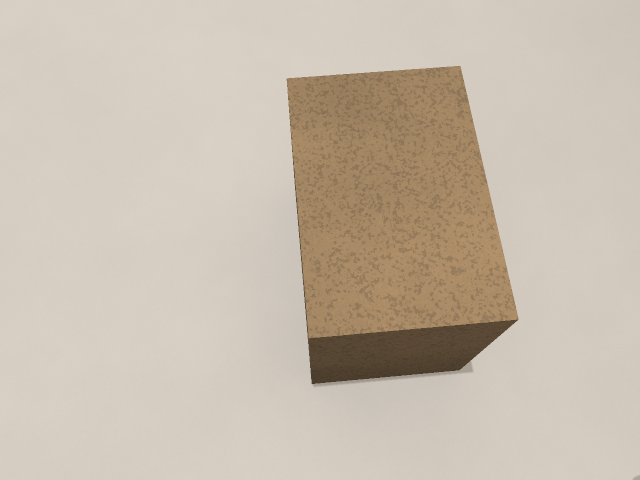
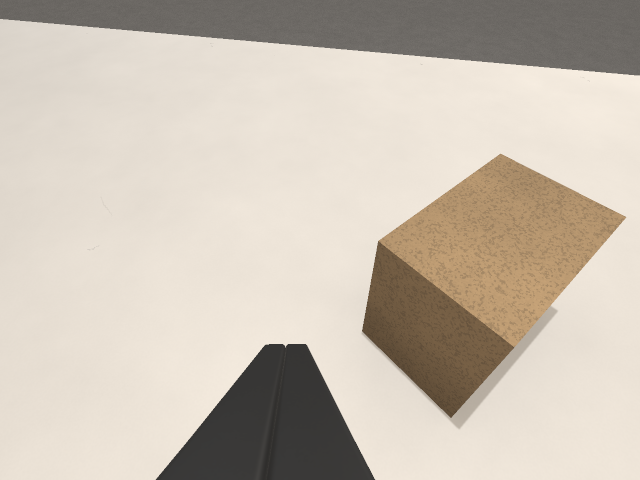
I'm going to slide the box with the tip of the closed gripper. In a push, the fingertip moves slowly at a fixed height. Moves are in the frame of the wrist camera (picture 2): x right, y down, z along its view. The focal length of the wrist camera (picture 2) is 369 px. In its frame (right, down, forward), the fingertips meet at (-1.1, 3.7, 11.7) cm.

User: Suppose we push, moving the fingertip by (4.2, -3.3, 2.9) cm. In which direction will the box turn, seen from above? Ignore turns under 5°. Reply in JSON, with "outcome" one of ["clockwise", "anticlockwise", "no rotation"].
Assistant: {"outcome": "clockwise"}

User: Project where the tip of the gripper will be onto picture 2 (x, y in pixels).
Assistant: (400, 251)
